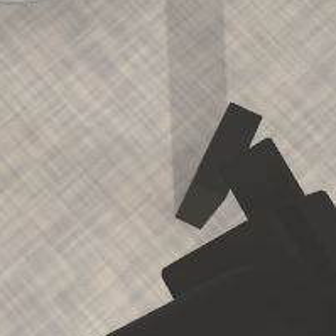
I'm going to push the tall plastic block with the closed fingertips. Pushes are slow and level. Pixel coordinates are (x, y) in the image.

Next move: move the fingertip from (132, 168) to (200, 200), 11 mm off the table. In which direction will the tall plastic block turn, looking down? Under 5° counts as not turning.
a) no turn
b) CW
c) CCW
c
